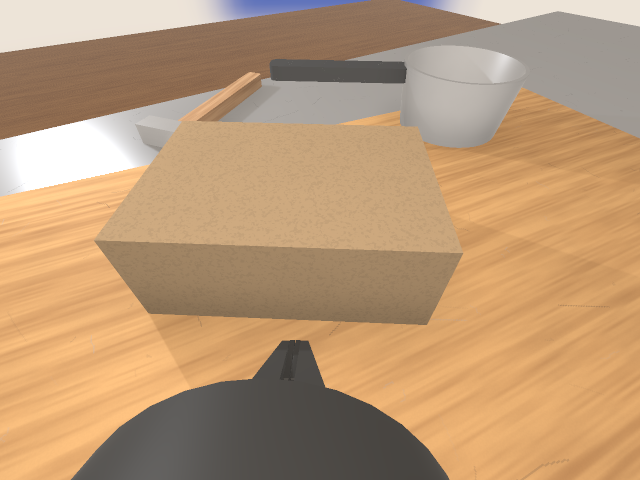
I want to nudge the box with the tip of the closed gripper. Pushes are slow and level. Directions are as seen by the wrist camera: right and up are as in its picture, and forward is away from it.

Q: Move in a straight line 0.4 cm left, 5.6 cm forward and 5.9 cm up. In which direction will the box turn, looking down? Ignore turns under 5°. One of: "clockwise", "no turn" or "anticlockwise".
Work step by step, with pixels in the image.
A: The push goes from [295, 350] to [296, 225].
In the image, it goes mostly up.
The center of mass is at [293, 213].
The push's line passes through the center of mass.
Pushing up, through the center of mass, slides it with almost no turn.
Answer: no turn

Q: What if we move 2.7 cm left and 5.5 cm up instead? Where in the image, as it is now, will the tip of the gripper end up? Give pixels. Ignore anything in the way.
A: [235, 228]
